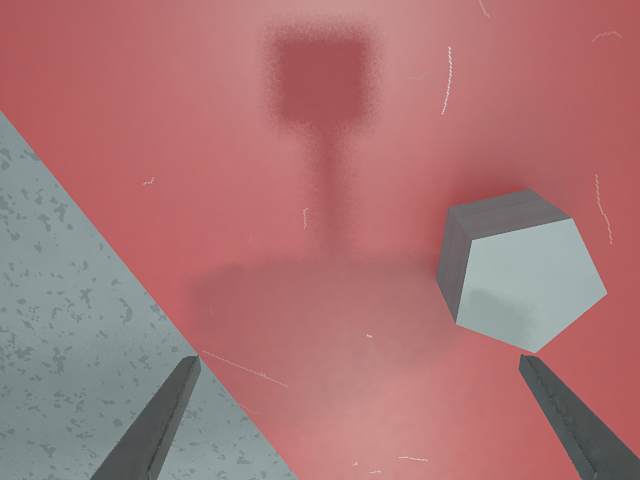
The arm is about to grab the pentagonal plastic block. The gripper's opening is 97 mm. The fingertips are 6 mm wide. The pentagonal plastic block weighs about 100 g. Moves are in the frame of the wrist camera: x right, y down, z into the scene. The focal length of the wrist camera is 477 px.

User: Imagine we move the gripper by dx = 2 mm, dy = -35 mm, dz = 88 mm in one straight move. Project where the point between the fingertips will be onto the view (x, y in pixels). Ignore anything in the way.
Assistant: (348, 243)

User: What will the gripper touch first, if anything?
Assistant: The pentagonal plastic block

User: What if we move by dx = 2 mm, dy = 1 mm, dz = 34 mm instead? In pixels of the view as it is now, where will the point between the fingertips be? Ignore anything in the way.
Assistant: (356, 340)

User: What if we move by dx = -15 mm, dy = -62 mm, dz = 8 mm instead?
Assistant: (311, 162)

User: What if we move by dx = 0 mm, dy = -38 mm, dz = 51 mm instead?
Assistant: (348, 237)

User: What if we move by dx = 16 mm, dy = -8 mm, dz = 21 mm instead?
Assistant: (399, 324)

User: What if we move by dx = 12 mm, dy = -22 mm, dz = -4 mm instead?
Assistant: (400, 292)

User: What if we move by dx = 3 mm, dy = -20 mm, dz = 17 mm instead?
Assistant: (363, 290)
